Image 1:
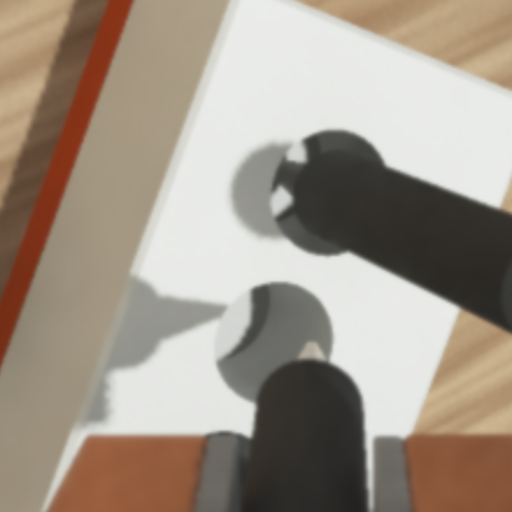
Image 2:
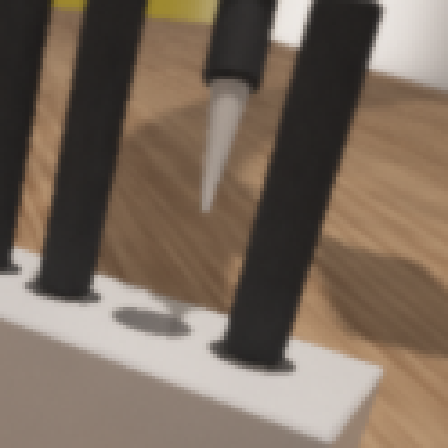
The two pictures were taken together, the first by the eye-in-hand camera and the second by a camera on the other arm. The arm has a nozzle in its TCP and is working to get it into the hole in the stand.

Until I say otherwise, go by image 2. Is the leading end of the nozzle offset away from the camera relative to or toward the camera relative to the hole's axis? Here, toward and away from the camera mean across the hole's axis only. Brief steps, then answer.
Image 2: tip at (204, 210), hole at (151, 321)
Image 1: tip at (311, 348), hole at (274, 343)
Let g be the gap along the axis, d the offset away from image 2's camera, and s the offset to the right in image 2
s ≈ 4.5 mm
In image 2 it looks 20.0 mm out along the axis: 0.96 g + 0.28 d - 0.01 s = 20.0
In image 1 it looks 3.4 mm out along the axis: 0.41 g - 0.74 d - 0.53 s = 3.4
Solving: g = 19.9 mm, d = 3.2 mm
Answer: away
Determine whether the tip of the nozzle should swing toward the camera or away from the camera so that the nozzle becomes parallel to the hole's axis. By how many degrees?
away, 21°
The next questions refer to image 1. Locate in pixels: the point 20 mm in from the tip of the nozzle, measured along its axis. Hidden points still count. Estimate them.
(309, 403)
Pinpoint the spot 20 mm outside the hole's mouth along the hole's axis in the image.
(339, 387)
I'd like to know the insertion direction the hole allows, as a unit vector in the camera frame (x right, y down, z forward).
[-0.37, -0.26, 0.89]
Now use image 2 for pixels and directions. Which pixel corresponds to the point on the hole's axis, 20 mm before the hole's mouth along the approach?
(177, 207)
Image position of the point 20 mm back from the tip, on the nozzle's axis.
(228, 95)
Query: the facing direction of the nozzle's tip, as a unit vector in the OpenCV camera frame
[-0.21, 0.98, -0.05]
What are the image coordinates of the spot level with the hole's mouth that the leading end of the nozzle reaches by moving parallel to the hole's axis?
(178, 322)
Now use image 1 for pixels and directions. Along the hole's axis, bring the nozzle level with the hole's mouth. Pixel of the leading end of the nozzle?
(248, 307)
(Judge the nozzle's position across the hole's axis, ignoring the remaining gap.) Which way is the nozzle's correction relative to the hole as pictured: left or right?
Right
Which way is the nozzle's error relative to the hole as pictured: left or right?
Left
